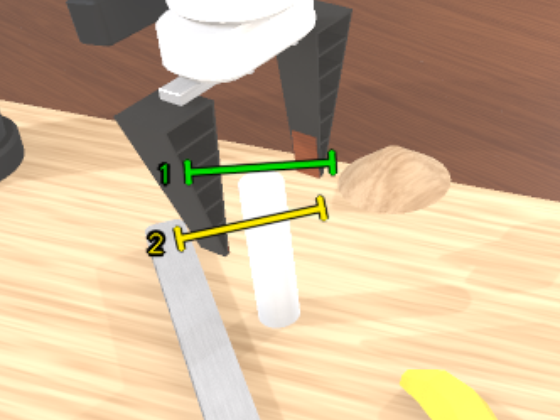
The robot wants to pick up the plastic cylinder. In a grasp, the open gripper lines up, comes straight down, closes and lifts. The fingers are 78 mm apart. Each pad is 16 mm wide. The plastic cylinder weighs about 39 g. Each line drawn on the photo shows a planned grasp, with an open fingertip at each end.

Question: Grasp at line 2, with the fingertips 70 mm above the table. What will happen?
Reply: It's held firmly, and lifts cleanly.
